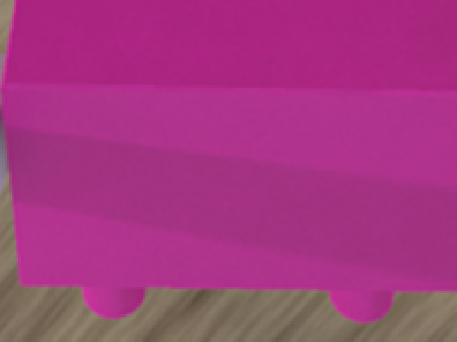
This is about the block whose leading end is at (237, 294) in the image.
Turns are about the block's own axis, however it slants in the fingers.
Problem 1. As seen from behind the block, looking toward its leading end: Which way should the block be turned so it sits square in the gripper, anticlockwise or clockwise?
Clockwise
